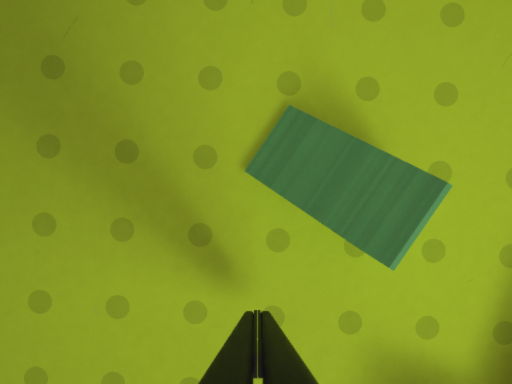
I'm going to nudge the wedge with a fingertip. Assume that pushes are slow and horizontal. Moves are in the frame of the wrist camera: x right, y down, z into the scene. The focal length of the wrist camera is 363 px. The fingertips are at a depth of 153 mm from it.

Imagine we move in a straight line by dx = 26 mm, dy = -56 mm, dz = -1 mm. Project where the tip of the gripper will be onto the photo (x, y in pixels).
(319, 186)

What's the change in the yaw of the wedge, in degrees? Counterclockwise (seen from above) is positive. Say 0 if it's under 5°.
-24
